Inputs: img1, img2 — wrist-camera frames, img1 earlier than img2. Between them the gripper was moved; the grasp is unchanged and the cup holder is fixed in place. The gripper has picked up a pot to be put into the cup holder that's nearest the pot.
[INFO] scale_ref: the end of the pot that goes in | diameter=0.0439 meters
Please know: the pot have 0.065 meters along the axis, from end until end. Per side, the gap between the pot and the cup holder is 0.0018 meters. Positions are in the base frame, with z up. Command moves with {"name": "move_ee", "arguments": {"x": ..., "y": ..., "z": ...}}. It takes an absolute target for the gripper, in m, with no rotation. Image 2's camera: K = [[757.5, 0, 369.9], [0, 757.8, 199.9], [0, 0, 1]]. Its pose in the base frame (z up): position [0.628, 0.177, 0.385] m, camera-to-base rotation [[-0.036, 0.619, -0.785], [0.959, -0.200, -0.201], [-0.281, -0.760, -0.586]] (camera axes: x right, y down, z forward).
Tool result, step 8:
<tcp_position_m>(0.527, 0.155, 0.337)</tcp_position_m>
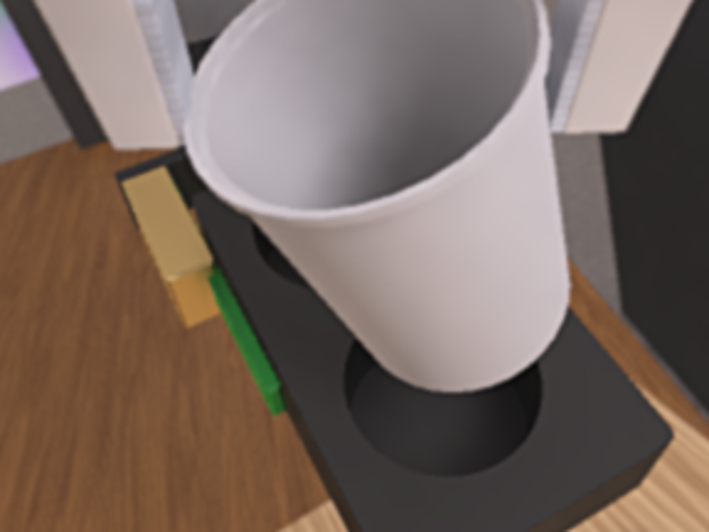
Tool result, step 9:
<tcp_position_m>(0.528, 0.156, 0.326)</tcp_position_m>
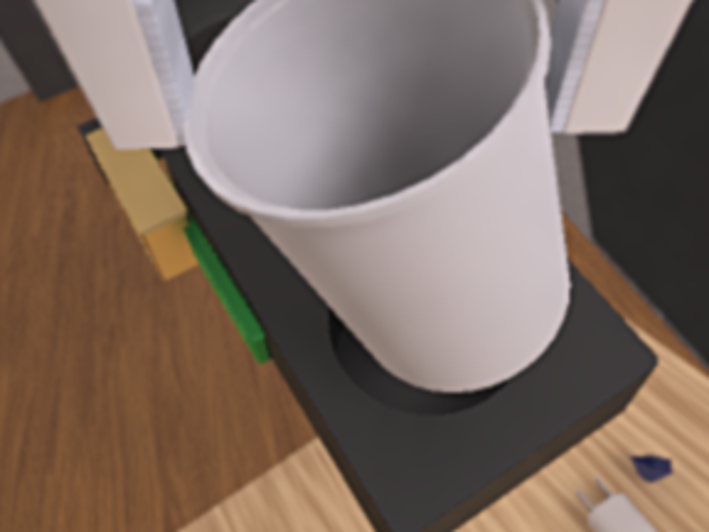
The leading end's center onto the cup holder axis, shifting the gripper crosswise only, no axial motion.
{"name": "move_ee", "arguments": {"x": 0.522, "y": 0.152, "z": 0.329}}
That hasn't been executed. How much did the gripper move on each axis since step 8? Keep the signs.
(0.001, 0.001, -0.011)
